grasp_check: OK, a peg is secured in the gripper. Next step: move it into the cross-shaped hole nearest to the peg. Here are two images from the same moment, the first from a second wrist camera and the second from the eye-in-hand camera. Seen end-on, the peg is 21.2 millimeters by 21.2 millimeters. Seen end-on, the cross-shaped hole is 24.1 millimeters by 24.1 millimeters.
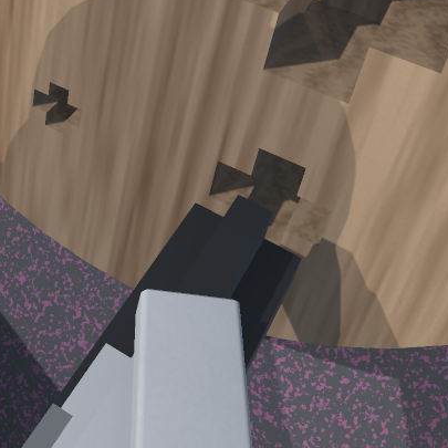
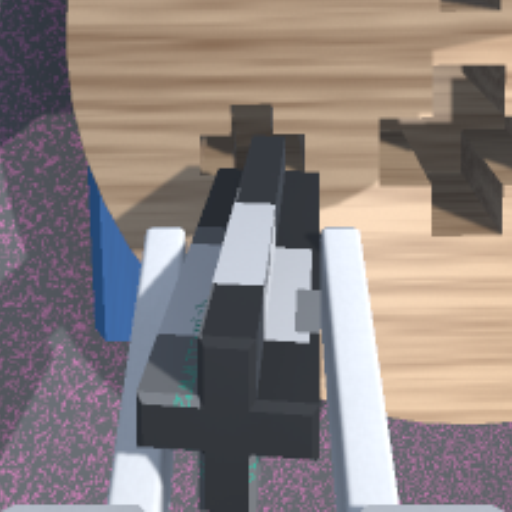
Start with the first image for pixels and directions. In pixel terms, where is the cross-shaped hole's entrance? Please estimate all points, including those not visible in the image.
(267, 203)
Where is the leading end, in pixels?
(245, 238)
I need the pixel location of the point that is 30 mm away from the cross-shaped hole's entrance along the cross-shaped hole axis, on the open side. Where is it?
(211, 309)
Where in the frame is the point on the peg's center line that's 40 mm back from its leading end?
(132, 425)
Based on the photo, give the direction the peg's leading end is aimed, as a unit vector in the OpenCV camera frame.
[0.48, -0.47, 0.74]
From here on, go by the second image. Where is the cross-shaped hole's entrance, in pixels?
(252, 155)
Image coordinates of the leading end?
(269, 184)
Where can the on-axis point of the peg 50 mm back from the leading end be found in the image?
(243, 328)
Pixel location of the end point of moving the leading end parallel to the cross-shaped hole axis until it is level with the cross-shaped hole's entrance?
(267, 154)
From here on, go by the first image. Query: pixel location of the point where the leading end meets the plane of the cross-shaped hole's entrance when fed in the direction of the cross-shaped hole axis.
(271, 190)
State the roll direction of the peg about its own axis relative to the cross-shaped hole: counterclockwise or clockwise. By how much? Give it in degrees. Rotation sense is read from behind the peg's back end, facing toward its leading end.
clockwise, 1°
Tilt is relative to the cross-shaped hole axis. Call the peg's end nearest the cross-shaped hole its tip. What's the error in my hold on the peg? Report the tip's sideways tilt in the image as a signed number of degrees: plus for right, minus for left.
2°
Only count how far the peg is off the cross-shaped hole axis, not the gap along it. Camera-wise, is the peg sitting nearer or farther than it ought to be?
nearer
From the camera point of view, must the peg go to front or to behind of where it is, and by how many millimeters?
To behind, 3.5 mm
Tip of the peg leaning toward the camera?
Yes
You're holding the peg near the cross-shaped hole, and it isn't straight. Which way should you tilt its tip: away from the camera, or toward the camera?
away
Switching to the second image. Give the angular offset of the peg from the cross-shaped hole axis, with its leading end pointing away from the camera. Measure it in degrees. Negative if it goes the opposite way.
+3
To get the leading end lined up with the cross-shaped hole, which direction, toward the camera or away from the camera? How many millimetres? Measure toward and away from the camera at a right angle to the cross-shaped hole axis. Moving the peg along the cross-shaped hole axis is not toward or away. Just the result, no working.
away, 0.1 mm
